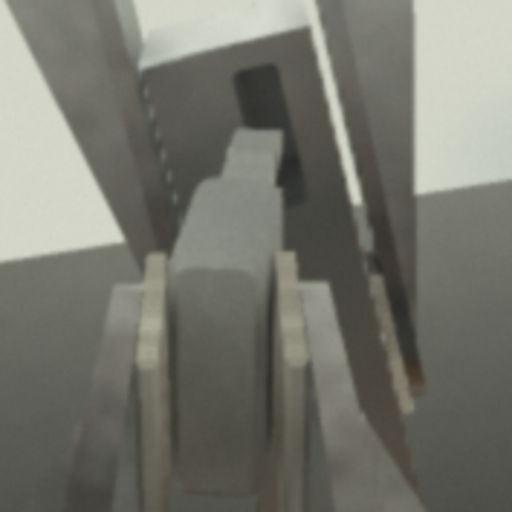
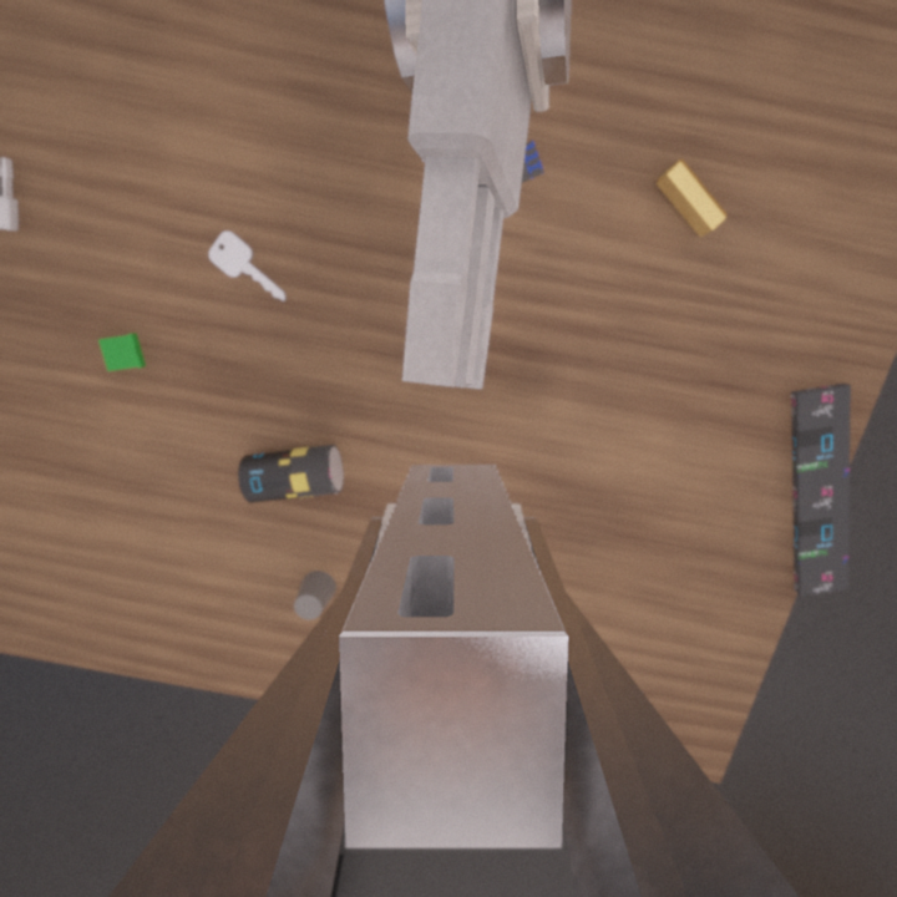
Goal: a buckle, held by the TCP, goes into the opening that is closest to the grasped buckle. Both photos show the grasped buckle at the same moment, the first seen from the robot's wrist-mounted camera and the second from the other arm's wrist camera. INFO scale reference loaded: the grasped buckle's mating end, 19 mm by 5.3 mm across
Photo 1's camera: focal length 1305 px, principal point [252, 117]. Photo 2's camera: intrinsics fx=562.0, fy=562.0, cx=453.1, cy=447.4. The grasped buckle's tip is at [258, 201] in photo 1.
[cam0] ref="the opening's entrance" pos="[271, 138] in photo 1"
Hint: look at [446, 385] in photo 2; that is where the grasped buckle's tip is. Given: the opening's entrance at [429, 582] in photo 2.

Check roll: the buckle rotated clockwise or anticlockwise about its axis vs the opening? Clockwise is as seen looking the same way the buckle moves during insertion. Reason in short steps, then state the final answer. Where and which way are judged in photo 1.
Across its tip, its midline runs from [235, 200] to [282, 202]
Matched to the opening, that would run from [235, 205] to [281, 196]
So it's rolled about 14° clockwise
Final answer: Clockwise
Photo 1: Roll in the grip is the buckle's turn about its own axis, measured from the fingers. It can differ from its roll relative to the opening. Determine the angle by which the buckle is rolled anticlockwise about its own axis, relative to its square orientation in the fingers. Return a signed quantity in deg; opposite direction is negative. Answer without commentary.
-1
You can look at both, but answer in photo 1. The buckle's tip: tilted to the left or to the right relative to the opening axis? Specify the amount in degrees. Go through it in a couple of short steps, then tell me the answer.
Tip at [258, 201]
30 mm back along its center line: [230, 322]
If it were straight, that would be at [265, 307]
The difference has a component of 36.7 px to the left
At about 10.97 px/mm, that's 36.7 / 10.97 = 3.3 mm
Its rear end leans asin(3.3 / 30) = 6° that way, so its tip points to the right
Final answer: Right, 6°
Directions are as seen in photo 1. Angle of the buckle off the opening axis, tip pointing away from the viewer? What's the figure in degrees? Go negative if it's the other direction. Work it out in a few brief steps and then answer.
If it were straight, the buckle would be seen about 19° from end-on
It's seen about 22° from end-on
Its rear end leans 22 - 19 = 3° away from the viewer, so its tip points toward the viewer
Final answer: -3
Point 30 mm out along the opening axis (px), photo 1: [279, 214]
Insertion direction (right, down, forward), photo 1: [-0.02, -0.26, 0.97]
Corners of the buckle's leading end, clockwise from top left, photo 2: [401, 380], [443, 384], [482, 389], [450, 386]
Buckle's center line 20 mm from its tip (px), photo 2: [467, 209]
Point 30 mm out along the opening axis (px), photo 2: [427, 335]
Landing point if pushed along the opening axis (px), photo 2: [447, 582]
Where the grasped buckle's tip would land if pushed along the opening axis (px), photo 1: [254, 141]
